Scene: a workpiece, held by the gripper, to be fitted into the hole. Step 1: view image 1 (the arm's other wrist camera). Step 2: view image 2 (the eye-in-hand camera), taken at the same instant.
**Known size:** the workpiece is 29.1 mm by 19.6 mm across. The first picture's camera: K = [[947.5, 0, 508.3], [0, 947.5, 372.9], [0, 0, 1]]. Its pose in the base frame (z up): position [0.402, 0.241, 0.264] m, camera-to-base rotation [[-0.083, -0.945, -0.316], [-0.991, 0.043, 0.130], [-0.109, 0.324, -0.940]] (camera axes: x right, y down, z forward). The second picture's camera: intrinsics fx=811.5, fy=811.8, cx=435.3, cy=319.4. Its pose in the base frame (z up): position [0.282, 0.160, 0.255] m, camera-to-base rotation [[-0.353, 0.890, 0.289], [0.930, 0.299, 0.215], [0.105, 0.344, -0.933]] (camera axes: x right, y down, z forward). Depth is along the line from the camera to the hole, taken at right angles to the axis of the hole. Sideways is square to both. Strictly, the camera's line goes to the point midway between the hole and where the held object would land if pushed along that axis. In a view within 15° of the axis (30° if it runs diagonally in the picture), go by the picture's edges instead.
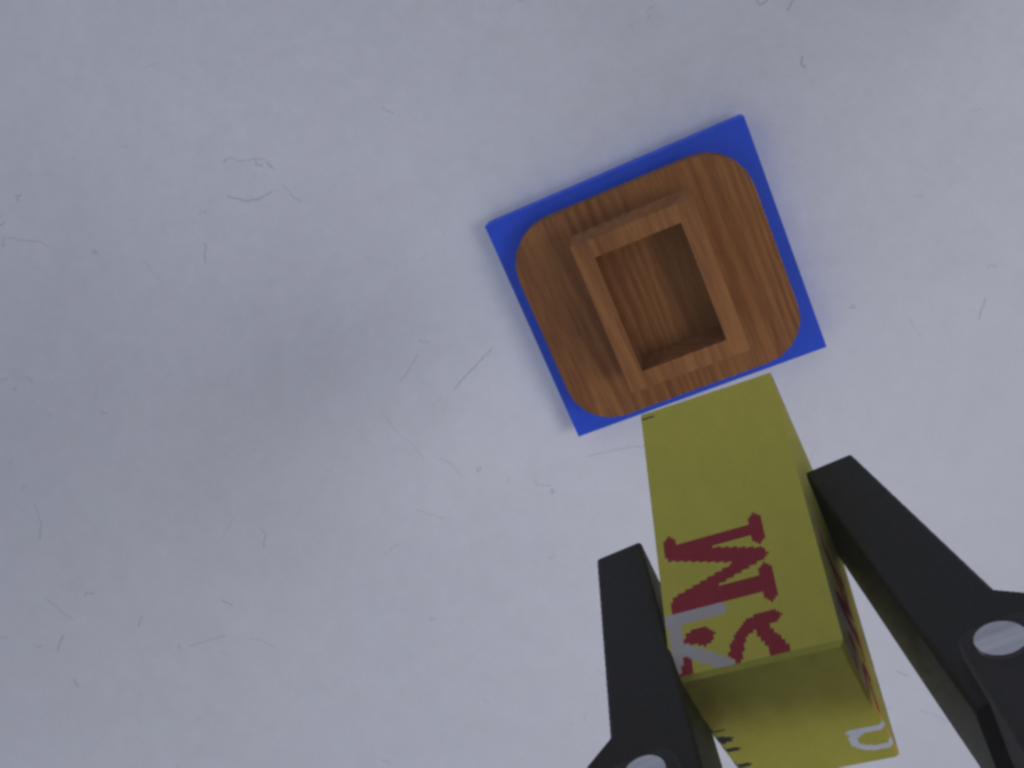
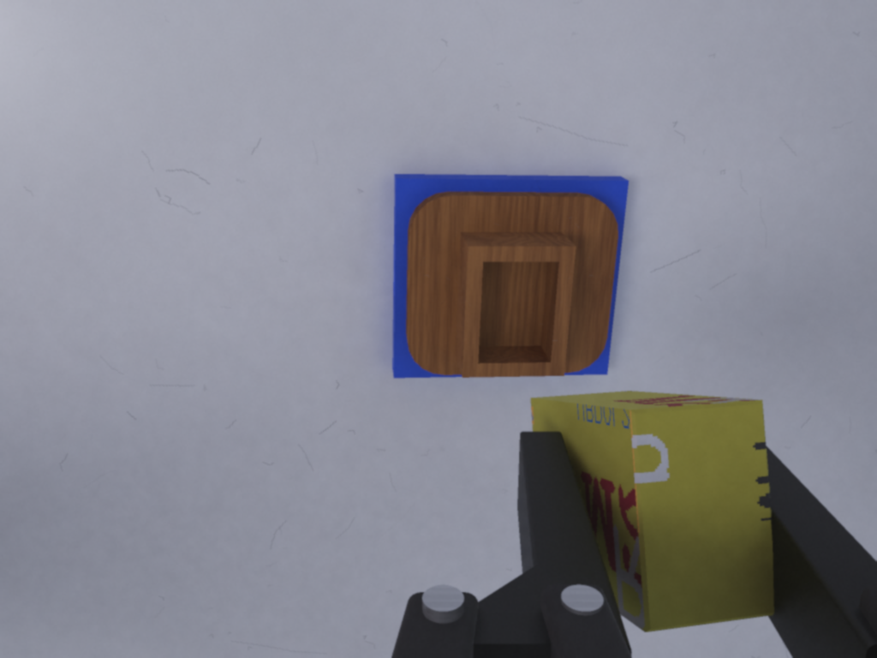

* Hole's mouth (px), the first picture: [661, 298]
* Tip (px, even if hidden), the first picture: [735, 453]
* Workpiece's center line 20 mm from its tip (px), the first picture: [757, 559]
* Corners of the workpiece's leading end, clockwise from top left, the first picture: [645, 414], [767, 373], [818, 490], [707, 522]
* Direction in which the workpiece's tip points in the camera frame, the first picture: [0.02, -0.67, 0.74]
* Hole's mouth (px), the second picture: [517, 313]
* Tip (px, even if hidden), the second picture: [584, 472]
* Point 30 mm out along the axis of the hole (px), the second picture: [540, 351]
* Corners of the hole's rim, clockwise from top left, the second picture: [483, 261], [559, 261], [550, 362], [478, 363]
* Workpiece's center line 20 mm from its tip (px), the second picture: [630, 488]
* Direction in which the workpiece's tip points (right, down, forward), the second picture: [-0.19, 0.06, 0.98]
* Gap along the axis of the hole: 9.5 cm
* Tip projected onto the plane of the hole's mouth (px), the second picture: [495, 304]
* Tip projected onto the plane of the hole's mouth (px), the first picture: [690, 298]
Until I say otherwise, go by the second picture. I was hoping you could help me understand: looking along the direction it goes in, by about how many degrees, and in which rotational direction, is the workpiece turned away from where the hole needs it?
2° counterclockwise
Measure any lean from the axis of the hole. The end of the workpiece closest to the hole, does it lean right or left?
It leans left.
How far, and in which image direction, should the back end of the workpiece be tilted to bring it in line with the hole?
16° to the left
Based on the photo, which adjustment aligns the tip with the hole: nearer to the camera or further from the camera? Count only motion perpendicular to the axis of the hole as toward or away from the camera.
Further
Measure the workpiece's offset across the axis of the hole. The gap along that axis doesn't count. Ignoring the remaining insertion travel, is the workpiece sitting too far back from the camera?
No.
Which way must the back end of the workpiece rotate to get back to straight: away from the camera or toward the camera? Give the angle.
Away from the camera, 18°
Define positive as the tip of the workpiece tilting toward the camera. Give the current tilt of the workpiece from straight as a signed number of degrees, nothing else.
-18
